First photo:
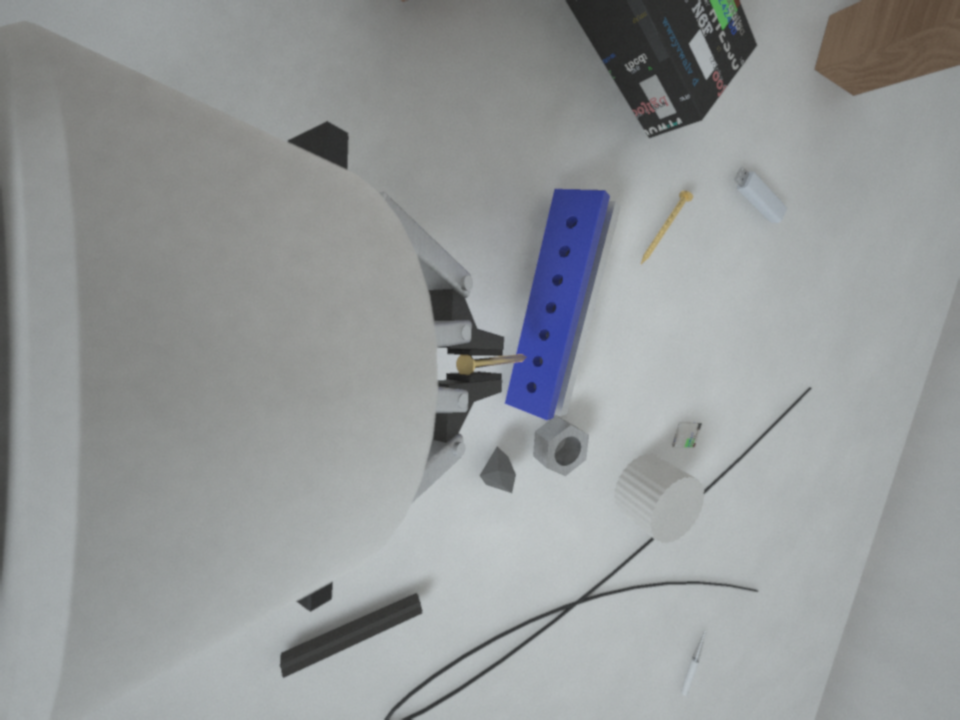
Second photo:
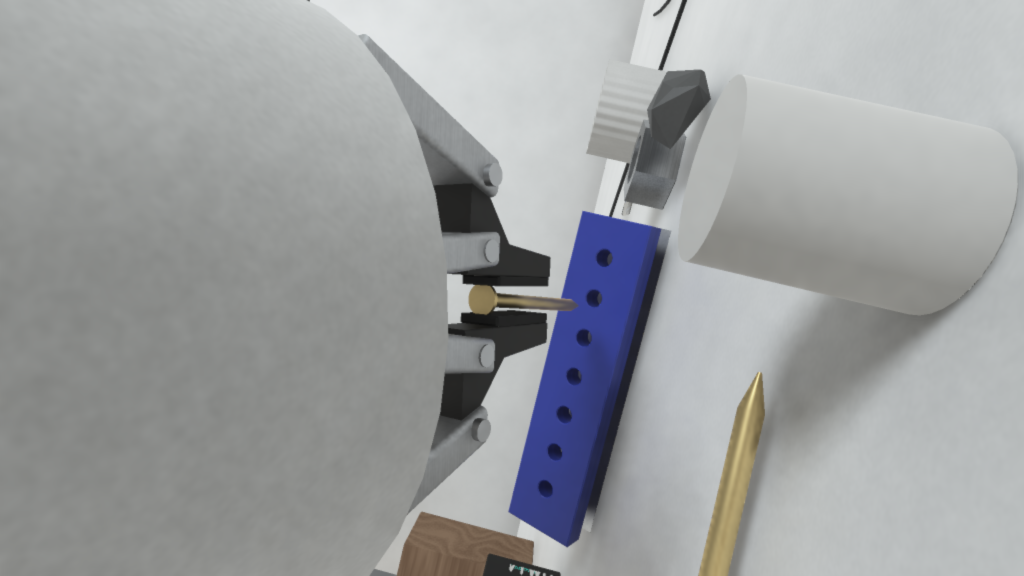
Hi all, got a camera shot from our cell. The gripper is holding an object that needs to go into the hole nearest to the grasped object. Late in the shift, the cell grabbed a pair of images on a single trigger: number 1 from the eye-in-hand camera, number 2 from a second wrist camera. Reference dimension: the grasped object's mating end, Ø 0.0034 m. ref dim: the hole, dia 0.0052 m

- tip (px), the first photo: [526, 357]
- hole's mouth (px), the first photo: [537, 361]
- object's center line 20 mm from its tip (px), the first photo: [502, 360]
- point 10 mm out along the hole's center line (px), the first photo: [527, 361]
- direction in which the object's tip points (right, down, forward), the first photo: [0.57, -0.06, 0.82]
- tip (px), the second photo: [577, 305]
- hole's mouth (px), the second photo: [593, 298]
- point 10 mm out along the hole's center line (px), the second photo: [577, 298]
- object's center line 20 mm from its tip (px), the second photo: [540, 303]
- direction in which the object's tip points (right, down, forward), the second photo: [0.57, 0.06, 0.82]
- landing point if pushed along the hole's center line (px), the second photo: [594, 305]
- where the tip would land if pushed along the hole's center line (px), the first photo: [537, 356]

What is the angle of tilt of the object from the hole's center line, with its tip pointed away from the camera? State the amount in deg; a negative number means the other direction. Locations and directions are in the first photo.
0

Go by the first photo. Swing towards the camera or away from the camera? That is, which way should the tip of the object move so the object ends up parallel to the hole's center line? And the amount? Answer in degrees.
0°

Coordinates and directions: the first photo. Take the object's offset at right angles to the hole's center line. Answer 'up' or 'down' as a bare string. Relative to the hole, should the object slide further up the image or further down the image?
down

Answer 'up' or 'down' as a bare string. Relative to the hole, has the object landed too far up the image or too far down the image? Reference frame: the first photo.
up

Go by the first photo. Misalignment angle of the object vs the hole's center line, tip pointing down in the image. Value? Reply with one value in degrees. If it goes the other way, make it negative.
-2

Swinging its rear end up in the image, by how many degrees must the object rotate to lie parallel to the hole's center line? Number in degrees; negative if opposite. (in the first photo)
2

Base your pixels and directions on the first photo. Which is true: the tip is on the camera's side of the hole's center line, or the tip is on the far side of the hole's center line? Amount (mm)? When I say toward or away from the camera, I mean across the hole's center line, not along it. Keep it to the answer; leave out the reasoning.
0 mm
